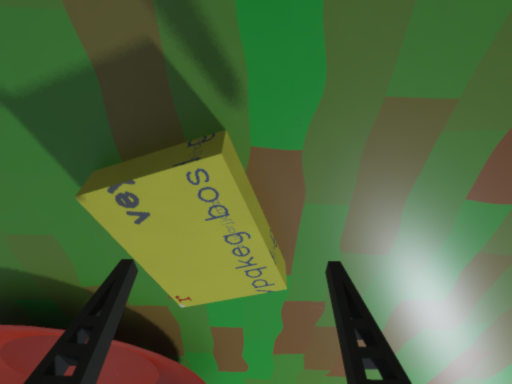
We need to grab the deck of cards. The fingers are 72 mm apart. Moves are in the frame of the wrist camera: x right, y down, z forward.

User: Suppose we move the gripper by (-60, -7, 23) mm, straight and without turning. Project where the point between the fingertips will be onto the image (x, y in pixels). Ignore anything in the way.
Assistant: (104, 238)

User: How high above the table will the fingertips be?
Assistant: 9 mm

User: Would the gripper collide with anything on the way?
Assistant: Yes
